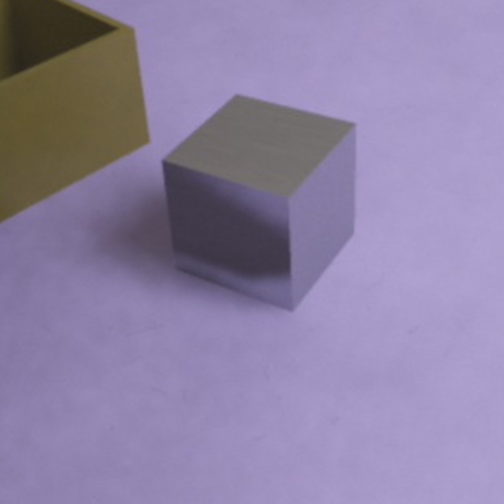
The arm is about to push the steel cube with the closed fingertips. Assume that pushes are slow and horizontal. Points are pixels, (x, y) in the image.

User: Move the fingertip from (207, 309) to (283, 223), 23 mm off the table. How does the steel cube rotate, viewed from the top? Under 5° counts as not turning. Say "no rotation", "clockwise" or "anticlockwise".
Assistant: anticlockwise
